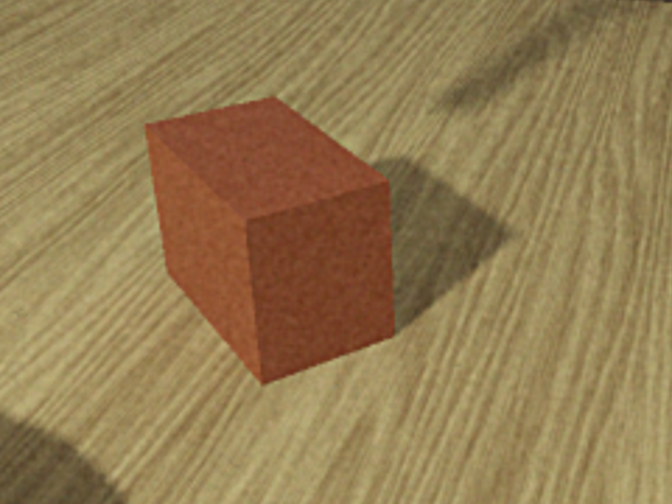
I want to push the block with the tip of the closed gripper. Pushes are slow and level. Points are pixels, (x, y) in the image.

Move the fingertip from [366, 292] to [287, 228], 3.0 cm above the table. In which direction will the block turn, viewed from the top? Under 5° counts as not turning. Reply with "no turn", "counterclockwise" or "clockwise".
no turn

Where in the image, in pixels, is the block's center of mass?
[269, 230]
